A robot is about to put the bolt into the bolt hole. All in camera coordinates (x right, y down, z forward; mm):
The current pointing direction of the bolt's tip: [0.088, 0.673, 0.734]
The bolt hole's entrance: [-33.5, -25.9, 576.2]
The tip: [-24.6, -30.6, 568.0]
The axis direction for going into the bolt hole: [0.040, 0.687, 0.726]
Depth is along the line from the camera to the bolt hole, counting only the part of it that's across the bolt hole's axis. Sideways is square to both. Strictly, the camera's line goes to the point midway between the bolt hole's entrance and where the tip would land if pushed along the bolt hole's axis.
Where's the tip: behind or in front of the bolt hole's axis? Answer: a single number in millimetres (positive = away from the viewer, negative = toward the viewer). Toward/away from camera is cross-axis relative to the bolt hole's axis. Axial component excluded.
-3

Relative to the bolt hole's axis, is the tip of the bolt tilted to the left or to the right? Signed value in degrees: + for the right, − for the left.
+3

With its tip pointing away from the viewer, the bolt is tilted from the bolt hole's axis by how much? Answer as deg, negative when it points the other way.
+1

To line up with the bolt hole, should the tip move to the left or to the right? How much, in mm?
Left, 9 mm
